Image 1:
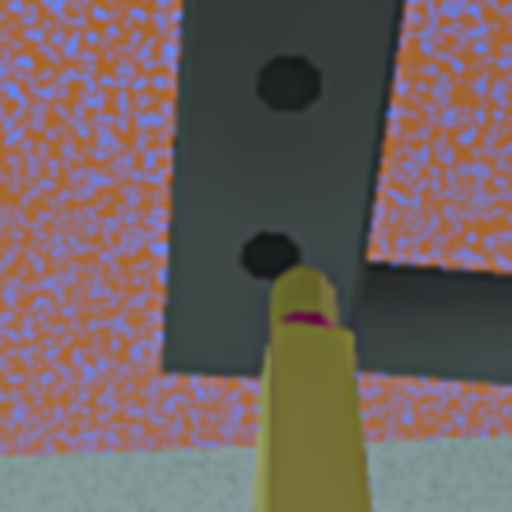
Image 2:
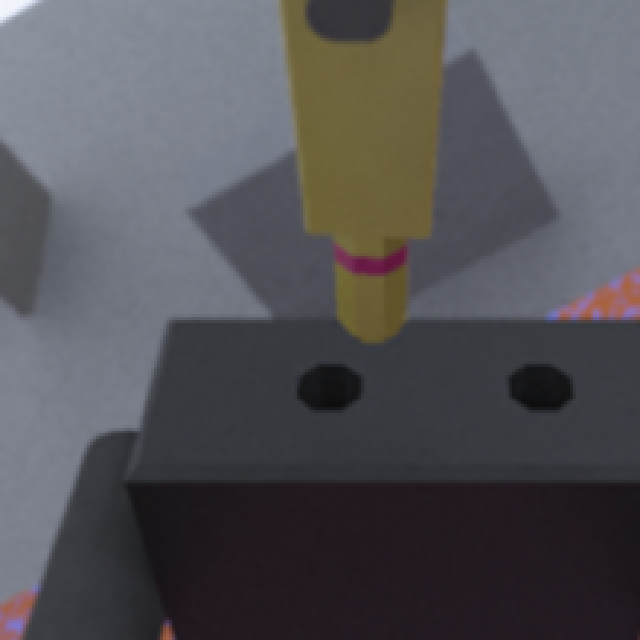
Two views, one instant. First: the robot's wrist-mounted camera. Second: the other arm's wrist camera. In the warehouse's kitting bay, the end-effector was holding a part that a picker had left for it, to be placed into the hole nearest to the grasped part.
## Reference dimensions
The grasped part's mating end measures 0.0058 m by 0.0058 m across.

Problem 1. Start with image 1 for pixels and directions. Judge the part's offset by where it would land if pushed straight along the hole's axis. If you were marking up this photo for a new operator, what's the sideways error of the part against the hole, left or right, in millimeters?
Right, 3.1 mm
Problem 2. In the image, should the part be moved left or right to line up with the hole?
Left
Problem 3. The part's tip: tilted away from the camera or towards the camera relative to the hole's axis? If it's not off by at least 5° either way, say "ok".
ok
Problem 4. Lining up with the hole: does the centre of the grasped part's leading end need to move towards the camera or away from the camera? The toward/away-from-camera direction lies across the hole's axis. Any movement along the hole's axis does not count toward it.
Away
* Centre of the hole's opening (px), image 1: (270, 256)
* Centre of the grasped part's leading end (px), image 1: (302, 283)
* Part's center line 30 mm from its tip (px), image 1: (308, 501)
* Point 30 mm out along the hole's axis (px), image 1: (277, 455)
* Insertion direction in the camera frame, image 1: [-0.05, -0.62, 0.79]
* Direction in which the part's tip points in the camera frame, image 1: [-0.03, -0.61, 0.79]
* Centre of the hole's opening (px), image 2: (329, 387)
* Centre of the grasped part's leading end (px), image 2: (373, 327)
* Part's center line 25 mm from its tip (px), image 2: (368, 68)
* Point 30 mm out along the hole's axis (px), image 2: (309, 119)
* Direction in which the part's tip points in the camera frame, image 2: [-0.01, 0.77, 0.64]
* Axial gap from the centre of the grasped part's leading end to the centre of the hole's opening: 10.4 mm
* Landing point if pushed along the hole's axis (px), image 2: (375, 407)
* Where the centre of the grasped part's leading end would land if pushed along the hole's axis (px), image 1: (299, 221)
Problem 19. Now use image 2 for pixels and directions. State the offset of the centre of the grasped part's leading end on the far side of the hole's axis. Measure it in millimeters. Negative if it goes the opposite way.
-2.9
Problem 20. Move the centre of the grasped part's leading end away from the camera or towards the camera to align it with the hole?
Away
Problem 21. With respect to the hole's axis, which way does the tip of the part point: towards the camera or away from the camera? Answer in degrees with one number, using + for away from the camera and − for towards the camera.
-1.1
